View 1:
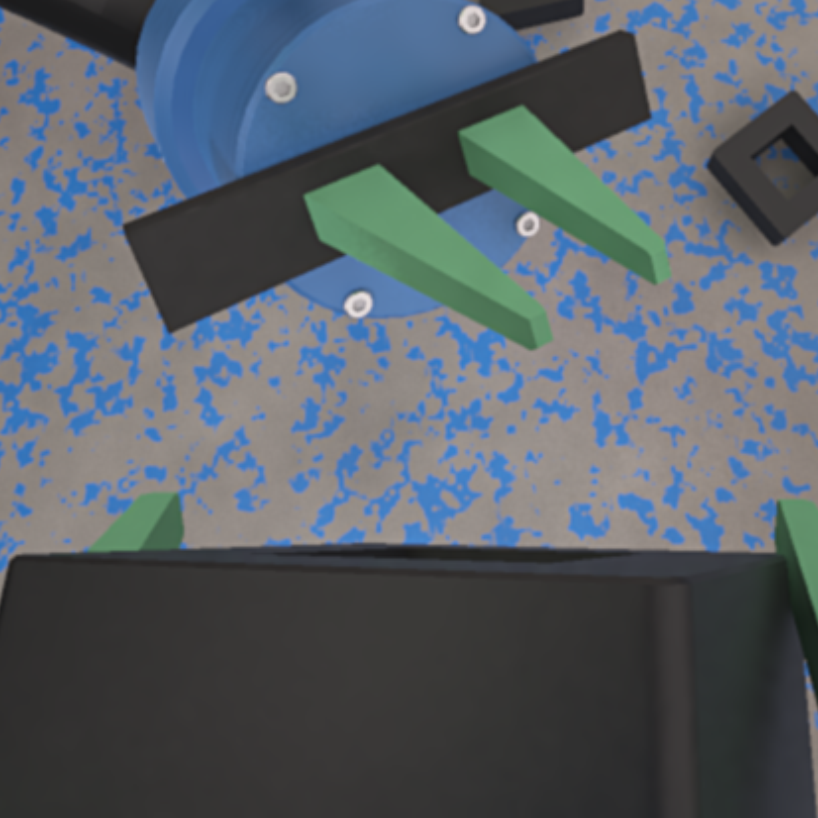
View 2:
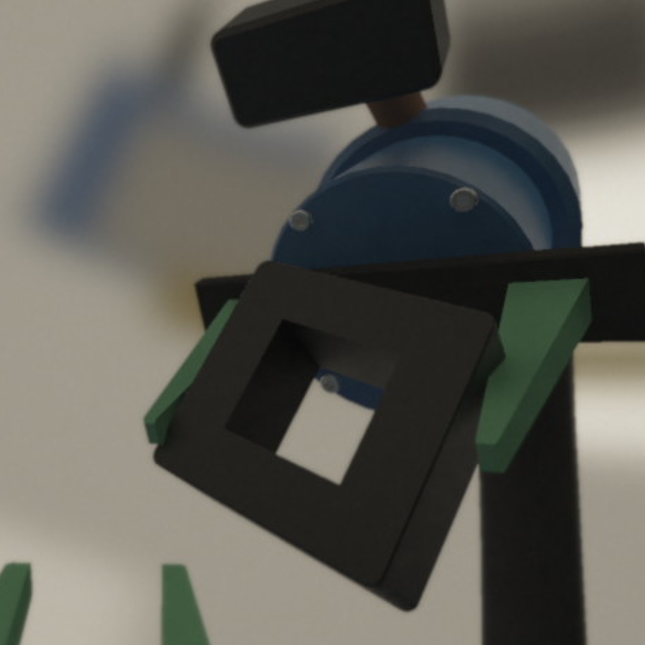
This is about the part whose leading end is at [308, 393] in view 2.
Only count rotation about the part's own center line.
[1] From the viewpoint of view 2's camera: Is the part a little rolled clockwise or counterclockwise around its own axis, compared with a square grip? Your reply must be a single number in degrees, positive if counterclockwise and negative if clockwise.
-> -20
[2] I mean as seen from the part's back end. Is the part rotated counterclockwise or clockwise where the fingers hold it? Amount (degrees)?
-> 20° counterclockwise
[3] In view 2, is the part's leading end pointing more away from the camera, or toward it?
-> toward
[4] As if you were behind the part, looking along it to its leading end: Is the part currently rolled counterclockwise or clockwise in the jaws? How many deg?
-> 20° counterclockwise
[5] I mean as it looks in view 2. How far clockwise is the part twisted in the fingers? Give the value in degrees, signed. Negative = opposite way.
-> 20
